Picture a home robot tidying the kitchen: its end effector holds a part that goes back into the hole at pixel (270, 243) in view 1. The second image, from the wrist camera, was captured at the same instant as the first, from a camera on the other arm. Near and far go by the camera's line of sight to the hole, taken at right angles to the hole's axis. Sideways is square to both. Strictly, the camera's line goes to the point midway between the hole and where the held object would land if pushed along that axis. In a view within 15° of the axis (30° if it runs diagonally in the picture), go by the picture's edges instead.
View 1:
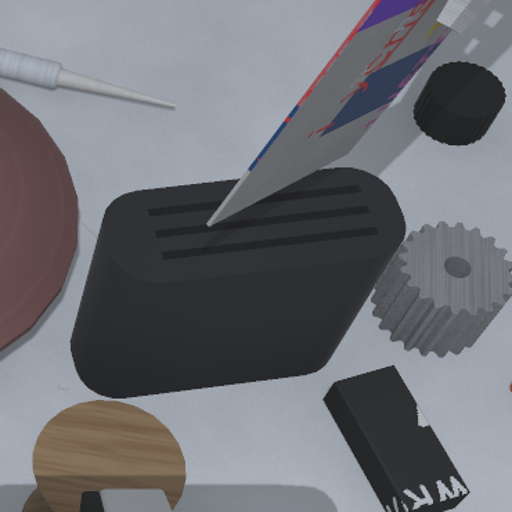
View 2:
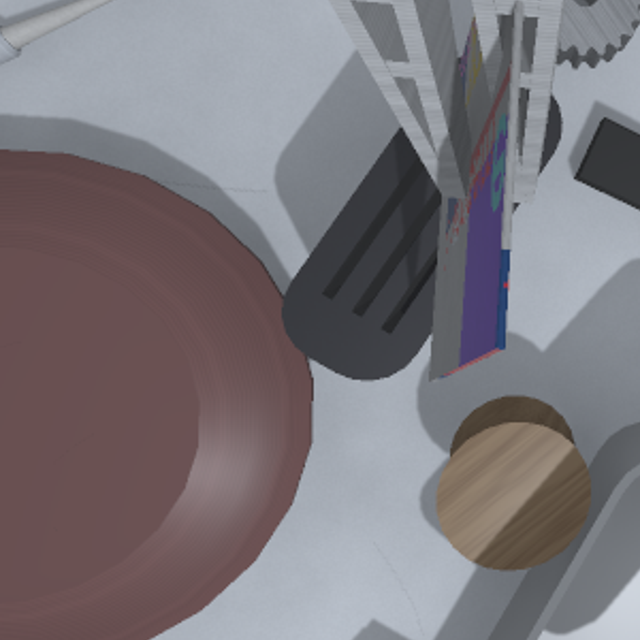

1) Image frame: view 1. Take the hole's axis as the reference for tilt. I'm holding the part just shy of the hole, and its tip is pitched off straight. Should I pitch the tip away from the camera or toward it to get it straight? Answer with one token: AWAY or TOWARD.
AWAY

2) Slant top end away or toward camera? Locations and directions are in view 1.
toward

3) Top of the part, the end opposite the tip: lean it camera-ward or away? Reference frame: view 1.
Camera-ward

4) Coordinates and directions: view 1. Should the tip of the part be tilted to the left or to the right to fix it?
The tip should be tilted to the right.

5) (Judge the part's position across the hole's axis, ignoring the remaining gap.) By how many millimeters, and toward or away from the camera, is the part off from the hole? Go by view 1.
2 mm toward the camera.

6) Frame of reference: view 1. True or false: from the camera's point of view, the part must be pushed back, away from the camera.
True

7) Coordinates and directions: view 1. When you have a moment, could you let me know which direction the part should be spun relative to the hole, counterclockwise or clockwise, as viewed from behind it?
Clockwise

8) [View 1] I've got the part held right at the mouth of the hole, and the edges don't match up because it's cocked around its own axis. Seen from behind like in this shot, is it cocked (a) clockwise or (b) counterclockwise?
b

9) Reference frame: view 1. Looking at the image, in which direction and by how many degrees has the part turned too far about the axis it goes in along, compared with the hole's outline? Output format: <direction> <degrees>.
counterclockwise 29.1

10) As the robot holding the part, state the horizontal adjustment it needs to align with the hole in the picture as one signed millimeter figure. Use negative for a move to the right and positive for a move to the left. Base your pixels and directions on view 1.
-3 mm

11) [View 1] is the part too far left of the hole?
yes
